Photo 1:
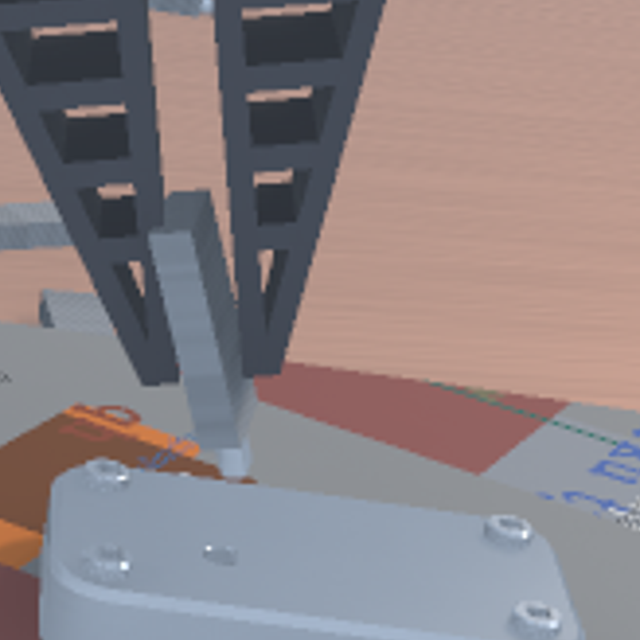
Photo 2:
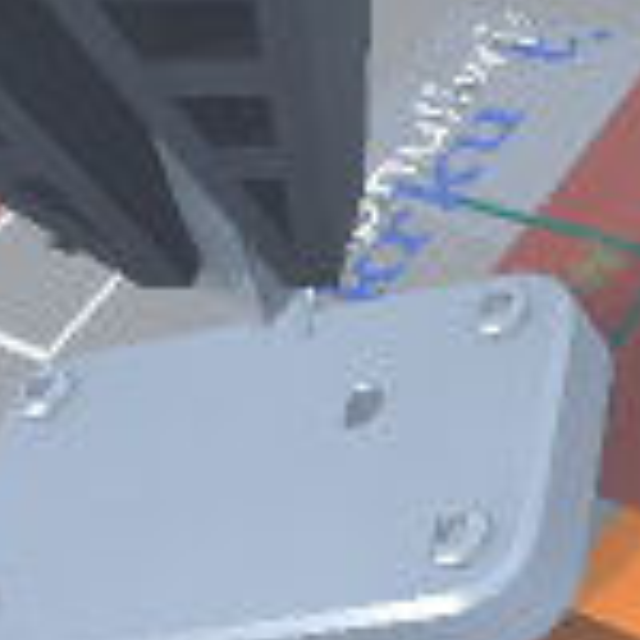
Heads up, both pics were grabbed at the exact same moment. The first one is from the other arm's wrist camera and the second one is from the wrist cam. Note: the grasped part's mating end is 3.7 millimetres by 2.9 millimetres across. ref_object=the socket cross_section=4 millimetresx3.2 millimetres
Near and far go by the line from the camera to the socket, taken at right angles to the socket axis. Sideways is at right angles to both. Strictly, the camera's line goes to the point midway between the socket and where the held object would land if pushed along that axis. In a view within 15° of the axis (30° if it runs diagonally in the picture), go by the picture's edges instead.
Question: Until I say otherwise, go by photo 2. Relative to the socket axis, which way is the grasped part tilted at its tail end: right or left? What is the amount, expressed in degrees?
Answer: Right, 20°
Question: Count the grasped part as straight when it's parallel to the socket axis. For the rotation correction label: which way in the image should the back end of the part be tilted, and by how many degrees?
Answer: Left, 20°
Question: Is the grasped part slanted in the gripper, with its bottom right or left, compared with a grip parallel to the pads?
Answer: Left
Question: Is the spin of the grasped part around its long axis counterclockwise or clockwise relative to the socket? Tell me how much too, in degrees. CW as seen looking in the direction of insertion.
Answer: Can't tell exactly from this view: probably between 36° clockwise and 5° clockwise. I'd look again from closer, or from another side.
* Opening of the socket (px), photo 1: (222, 555)
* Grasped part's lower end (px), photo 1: (239, 468)
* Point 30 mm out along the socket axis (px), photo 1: (274, 275)
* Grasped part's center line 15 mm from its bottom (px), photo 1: (208, 338)
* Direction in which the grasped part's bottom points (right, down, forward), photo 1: [0.22, 0.83, 0.51]
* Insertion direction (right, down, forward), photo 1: [-0.15, 0.91, 0.40]
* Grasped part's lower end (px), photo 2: (286, 333)
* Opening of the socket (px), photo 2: (358, 405)
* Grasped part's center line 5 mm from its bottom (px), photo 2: (272, 284)
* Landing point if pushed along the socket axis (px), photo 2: (357, 405)
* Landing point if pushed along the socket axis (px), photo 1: (223, 555)
